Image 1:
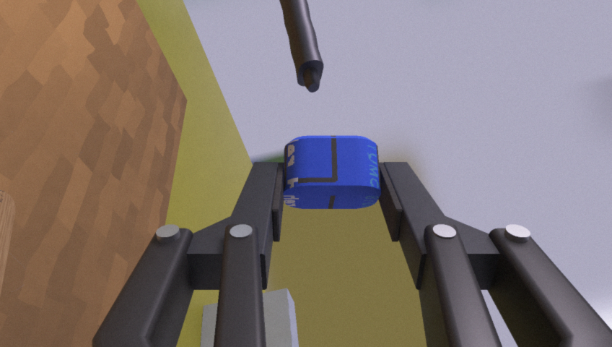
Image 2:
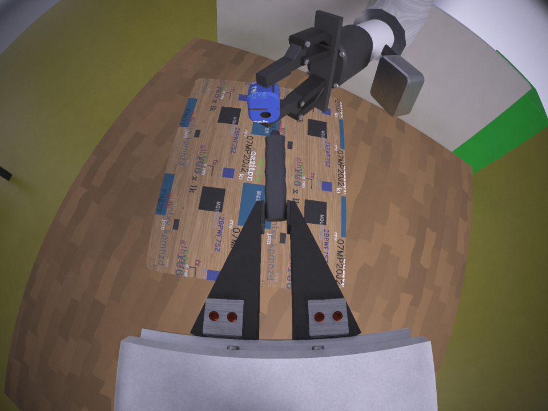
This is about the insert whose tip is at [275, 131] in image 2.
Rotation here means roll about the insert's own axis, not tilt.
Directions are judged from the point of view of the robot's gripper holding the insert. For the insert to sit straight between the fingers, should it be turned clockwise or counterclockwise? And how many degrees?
clockwise, 6 degrees

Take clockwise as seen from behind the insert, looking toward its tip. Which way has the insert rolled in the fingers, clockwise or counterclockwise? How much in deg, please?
counterclockwise, 6 degrees

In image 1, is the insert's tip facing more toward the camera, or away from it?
toward

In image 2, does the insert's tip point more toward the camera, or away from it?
away
